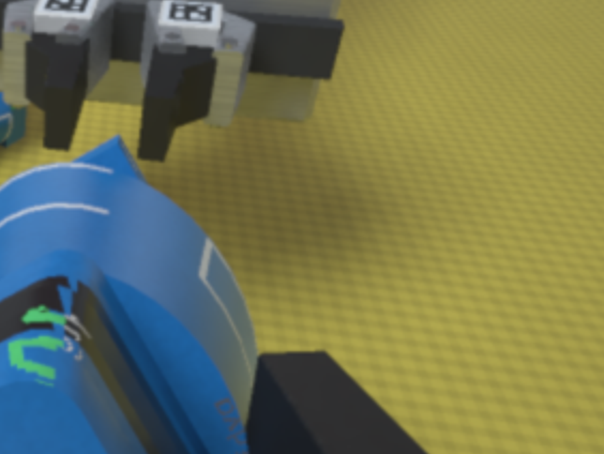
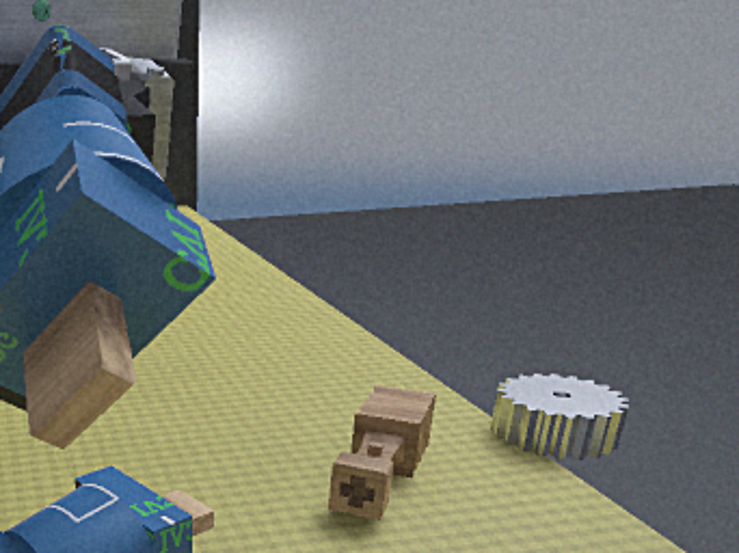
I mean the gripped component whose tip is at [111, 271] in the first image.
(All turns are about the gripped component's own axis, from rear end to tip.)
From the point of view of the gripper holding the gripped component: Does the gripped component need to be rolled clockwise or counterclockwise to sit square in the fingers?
Clockwise

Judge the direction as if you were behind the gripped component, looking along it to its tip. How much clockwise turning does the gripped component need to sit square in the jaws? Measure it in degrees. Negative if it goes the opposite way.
30.7

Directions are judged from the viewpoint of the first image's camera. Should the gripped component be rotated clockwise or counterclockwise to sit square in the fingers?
Clockwise

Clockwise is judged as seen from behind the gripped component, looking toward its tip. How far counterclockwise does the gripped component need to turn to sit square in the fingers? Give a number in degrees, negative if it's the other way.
-30.7
